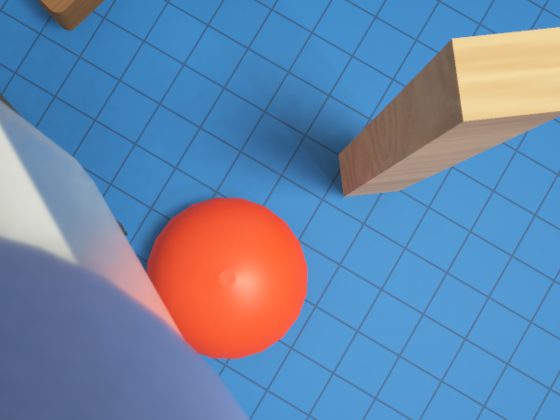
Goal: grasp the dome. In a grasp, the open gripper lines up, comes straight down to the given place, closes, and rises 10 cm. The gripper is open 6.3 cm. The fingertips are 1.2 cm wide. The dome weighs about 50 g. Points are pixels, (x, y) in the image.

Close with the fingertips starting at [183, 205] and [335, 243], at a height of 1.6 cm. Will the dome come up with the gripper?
No
